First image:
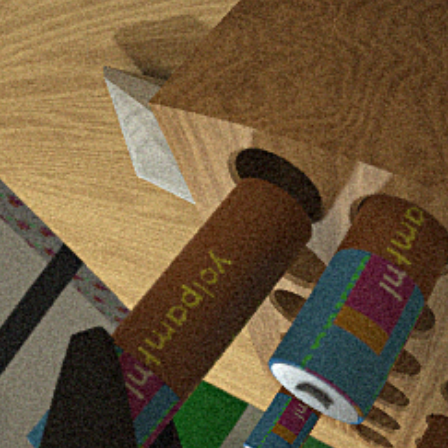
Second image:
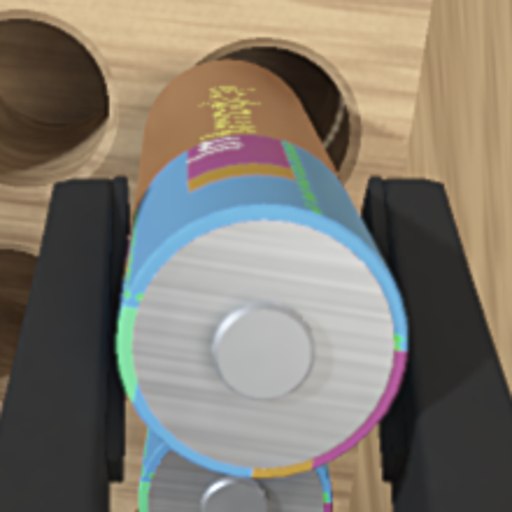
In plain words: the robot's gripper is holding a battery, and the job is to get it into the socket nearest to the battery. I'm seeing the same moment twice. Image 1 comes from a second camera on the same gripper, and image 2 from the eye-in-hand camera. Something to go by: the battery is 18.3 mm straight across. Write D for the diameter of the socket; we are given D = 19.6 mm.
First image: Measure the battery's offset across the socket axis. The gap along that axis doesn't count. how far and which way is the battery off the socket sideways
2.5 mm right
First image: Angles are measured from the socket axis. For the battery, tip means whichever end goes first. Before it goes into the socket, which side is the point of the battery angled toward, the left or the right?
It's angled toward the right.
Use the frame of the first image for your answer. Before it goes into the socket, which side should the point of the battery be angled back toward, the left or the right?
It should be angled back toward the left.
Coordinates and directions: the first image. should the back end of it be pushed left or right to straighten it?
right
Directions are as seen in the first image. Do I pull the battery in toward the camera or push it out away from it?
Pull it in toward the camera, 3.3 mm.
